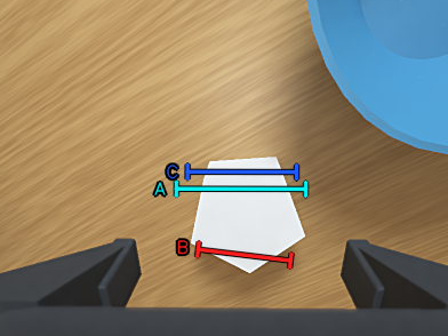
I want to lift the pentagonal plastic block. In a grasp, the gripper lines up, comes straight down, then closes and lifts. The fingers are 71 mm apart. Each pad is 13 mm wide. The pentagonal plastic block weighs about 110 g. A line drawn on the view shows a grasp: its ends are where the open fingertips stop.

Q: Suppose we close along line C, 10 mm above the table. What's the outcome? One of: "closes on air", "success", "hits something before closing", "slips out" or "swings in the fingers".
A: success
